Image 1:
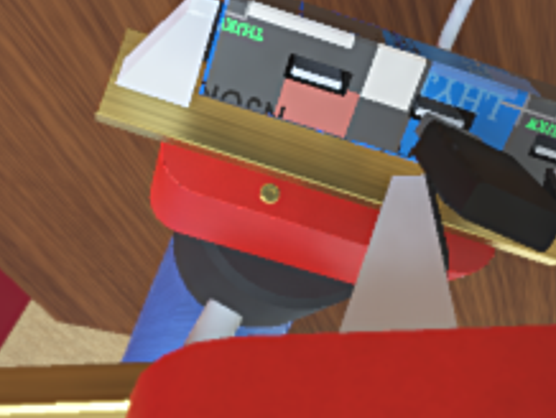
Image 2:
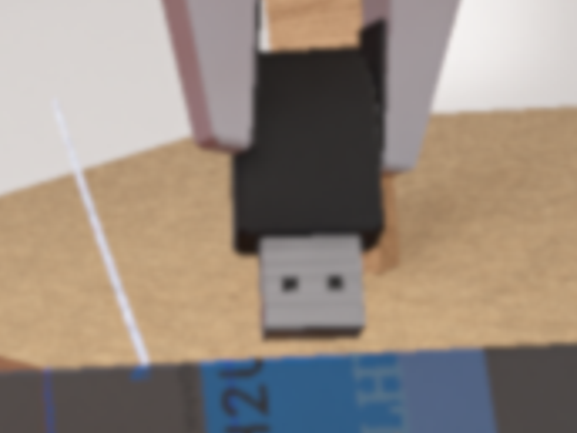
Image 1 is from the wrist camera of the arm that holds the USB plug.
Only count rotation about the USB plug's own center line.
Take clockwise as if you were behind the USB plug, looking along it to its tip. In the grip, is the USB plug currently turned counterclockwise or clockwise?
Clockwise

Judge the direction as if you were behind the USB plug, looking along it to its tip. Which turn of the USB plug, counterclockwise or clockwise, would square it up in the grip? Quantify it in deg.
Counterclockwise, 29.0°

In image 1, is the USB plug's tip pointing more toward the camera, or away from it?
Away

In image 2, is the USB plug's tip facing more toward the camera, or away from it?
Toward

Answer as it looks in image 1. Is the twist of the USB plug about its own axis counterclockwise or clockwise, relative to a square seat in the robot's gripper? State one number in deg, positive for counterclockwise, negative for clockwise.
-29.0
